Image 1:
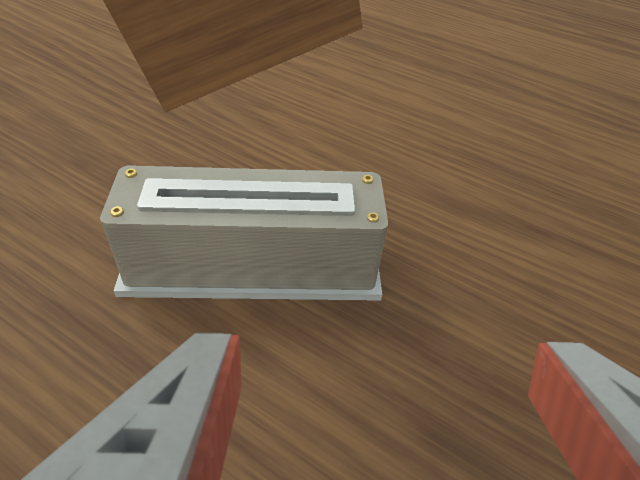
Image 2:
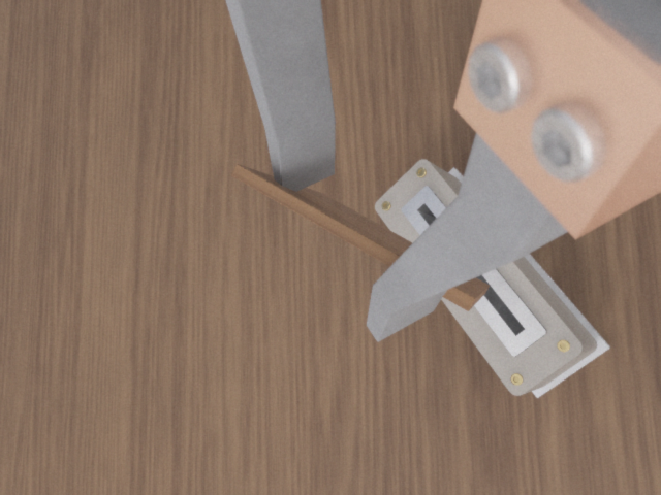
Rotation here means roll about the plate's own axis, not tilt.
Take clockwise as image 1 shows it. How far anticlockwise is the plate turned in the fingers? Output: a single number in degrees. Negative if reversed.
22

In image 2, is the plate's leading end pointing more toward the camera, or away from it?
away

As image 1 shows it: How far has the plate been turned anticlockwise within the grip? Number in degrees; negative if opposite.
22

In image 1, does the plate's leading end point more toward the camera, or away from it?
away

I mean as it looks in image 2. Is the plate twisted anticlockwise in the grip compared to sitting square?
yes

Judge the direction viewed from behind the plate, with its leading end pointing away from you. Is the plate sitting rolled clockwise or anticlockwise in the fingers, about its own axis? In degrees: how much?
anticlockwise, 22°
